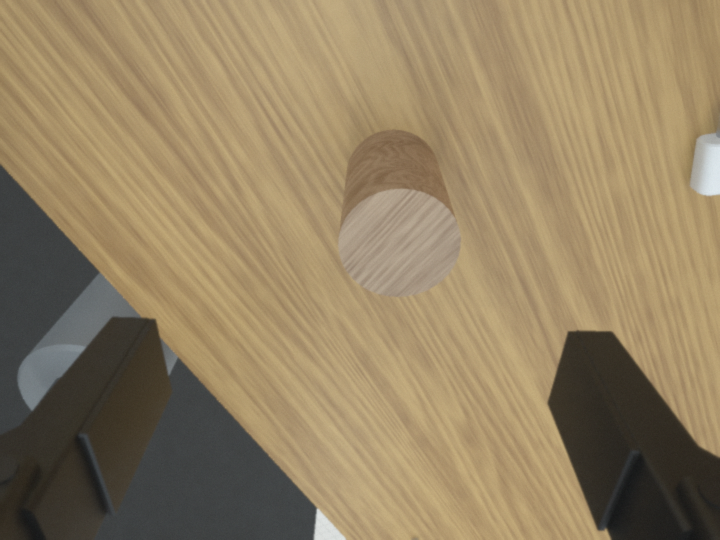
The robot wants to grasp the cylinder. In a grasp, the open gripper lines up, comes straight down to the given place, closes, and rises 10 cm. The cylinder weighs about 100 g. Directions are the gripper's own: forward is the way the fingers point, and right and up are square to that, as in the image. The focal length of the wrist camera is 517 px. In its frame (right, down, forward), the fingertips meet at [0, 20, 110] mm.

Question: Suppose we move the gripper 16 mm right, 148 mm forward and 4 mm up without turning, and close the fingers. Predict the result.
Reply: It slips out as the fingers close.
